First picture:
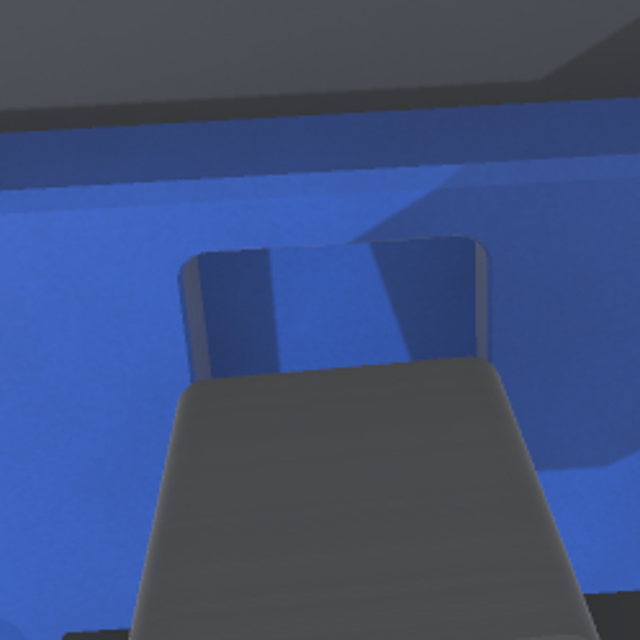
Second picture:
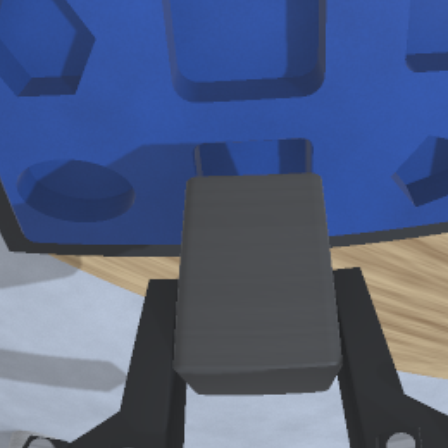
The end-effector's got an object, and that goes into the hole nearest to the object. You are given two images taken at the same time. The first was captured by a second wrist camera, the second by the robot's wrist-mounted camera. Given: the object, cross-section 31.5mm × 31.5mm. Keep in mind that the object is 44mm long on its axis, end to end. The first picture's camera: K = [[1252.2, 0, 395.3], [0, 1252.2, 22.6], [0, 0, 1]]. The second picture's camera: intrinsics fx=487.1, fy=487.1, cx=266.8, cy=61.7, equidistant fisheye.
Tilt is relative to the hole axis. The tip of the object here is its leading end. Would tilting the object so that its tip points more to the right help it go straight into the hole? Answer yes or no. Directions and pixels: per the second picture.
no
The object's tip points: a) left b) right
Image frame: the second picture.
b
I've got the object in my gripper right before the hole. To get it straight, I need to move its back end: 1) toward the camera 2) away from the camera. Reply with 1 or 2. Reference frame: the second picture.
1
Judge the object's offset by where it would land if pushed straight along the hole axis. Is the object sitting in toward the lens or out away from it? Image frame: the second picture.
in
